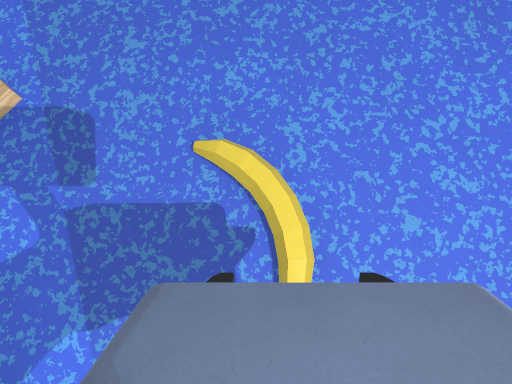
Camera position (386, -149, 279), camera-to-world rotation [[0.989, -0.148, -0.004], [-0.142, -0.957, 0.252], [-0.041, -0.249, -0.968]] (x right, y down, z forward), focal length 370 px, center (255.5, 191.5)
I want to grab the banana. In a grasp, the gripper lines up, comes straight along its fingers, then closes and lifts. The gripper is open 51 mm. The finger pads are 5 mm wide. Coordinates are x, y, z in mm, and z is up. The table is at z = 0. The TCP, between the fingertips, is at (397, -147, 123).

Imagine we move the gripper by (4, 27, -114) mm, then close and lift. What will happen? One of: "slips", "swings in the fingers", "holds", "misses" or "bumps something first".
holds

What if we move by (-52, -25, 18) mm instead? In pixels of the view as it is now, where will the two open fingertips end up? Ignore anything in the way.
(88, 372) and (235, 373)

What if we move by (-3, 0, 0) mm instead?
(226, 279) and (351, 279)

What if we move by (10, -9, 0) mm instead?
(261, 297) and (389, 297)

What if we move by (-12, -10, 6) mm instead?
(205, 308) and (337, 309)

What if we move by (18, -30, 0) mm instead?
(288, 349) and (421, 350)

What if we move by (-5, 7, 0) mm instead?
(219, 263) and (343, 263)

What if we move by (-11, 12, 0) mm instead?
(203, 253) and (325, 253)

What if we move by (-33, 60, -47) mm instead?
(172, 182) and (261, 181)
